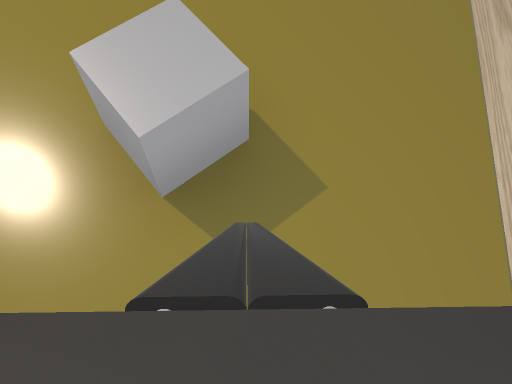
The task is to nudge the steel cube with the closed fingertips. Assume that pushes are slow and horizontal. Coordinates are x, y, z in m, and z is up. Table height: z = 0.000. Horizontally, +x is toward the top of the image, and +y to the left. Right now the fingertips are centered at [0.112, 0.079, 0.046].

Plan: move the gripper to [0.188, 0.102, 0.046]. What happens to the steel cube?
It slides, and turns counterclockwise by about 30° (seen from above).
